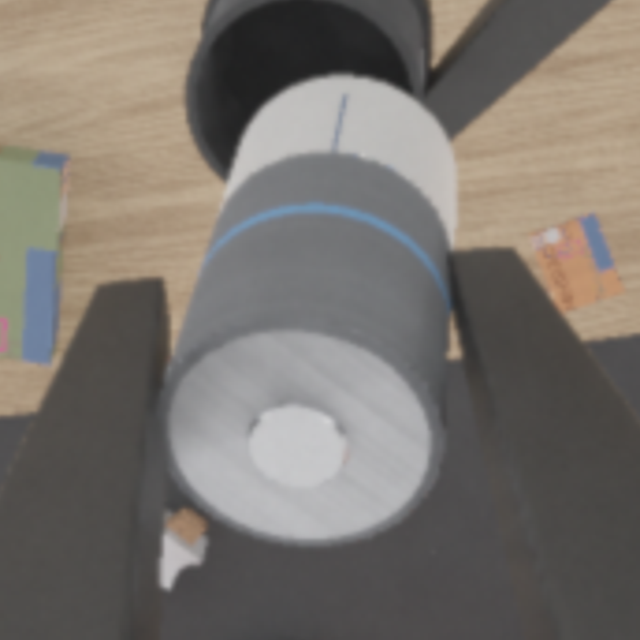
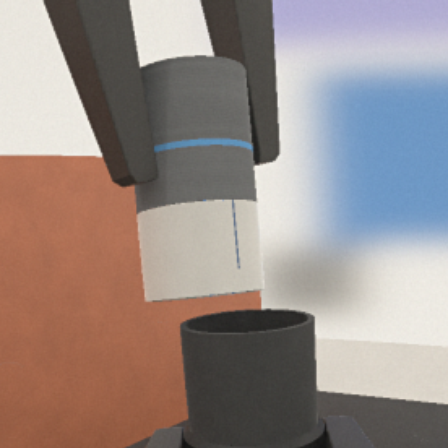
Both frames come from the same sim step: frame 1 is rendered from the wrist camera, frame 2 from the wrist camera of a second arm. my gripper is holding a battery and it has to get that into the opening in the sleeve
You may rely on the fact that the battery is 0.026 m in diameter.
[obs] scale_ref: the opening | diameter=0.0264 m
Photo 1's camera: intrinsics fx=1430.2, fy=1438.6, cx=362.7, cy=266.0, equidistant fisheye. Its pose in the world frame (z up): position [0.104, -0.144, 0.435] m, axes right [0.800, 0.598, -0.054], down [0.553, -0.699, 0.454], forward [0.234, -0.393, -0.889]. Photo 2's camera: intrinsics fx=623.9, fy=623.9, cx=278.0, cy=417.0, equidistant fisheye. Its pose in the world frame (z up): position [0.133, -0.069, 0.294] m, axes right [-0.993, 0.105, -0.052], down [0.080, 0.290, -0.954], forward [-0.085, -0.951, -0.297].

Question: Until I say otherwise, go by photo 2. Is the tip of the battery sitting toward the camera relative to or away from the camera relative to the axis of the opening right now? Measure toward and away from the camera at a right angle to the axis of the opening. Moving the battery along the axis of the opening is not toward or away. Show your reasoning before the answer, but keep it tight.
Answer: Photo 2: tip at (205, 295), opening at (247, 320)
Photo 1: tip at (346, 176), opening at (303, 103)
Let g be the gap along the axis, d the offset away from photo 2's camera, and s the offset to the right in photo 2
s ≈ -8.7 mm
In photo 2 it looks 5.9 mm out along the axis: 0.98 g + 0.18 d + 0.01 s = 5.9
In photo 1 it looks 7.4 mm out along the axis: 0.33 g + 0.85 d - 0.4 s = 7.4
Solving: g = 5.7 mm, d = 2.4 mm
=> away
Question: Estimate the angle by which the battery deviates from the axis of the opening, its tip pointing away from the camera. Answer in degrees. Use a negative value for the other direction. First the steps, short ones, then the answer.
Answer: Tip at (205, 295)
50 mm back along its center line: (186, 74)
If it were straight, that would be at (191, 67)
The difference has a component of 5.5 px away from the camera
At about 1.0 px/mm, that's 5.5 / 1.0 = 5.5 mm
Its tail end leans asin(5.5 / 50) = 6° that way, so its tip points toward the camera
=> -6
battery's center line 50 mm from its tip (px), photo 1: (298, 440)
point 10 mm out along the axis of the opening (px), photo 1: (297, 131)
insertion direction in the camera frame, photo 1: [0.03, -0.43, 0.90]
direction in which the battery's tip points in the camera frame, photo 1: [0.08, -0.52, 0.85]
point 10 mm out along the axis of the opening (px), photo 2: (244, 274)
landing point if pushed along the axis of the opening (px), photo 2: (207, 321)
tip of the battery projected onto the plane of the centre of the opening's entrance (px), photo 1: (348, 159)
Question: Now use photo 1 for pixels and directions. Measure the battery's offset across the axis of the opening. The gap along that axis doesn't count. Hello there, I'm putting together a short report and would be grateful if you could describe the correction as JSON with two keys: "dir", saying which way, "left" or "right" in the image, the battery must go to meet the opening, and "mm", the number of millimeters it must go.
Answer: {"dir": "left", "mm": 6.5}
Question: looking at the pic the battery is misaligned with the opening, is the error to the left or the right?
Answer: to the right
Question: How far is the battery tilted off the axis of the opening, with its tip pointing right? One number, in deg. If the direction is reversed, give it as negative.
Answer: +2
